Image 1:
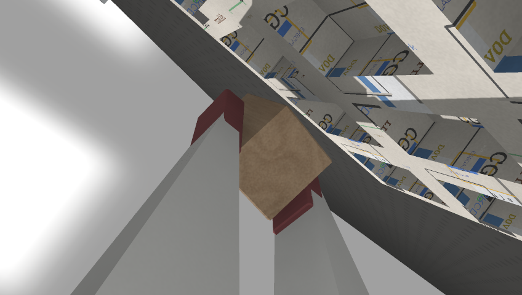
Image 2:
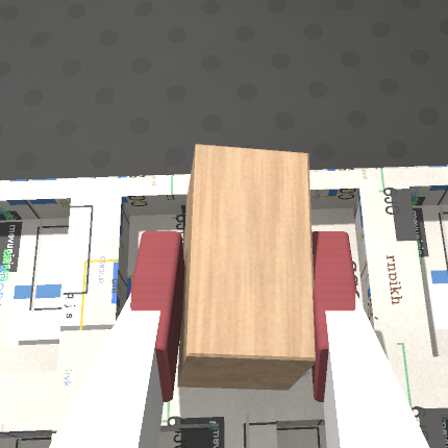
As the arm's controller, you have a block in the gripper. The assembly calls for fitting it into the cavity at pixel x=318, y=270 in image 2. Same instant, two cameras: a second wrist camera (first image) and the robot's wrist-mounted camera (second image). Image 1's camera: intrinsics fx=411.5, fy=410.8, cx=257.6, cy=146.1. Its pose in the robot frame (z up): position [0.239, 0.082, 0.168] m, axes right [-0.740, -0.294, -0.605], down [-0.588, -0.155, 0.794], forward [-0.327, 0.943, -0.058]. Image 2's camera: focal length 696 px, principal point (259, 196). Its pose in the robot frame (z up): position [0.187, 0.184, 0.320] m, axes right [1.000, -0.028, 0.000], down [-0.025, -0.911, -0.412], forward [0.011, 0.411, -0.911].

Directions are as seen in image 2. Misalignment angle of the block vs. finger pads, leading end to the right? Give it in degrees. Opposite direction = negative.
-9
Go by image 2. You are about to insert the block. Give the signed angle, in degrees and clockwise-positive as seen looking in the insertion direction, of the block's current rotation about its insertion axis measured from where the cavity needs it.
+2°
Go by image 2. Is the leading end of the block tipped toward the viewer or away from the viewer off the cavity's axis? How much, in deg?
4° toward
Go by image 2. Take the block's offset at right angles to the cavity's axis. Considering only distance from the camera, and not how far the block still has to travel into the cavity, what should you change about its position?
Move it farther from the camera
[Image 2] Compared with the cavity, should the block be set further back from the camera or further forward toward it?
Further back
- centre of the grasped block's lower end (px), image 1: (285, 122)
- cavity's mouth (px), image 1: (257, 55)
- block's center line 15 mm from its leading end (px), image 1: (258, 148)
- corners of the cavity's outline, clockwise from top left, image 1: (218, 38), (248, 24), (307, 77), (264, 78)
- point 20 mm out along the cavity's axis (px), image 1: (228, 94)
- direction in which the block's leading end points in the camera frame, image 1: [0.73, -0.68, 0.07]
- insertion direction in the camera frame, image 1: [0.61, -0.79, 0.06]
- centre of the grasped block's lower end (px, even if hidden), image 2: (234, 291)
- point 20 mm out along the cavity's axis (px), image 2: (324, 246)
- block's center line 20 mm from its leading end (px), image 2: (245, 263)
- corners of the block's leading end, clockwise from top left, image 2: (188, 203), (281, 209), (285, 388), (179, 385)
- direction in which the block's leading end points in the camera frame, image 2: [-0.16, 0.45, 0.88]
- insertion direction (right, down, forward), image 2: [0.00, 0.41, 0.91]
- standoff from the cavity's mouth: 0.0152 m
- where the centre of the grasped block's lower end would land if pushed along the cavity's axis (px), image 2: (236, 306)
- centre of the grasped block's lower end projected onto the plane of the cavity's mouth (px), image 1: (308, 93)
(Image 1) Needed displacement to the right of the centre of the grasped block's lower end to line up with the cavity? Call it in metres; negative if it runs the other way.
-0.0257
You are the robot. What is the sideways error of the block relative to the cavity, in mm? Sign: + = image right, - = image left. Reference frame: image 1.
+25.7 mm
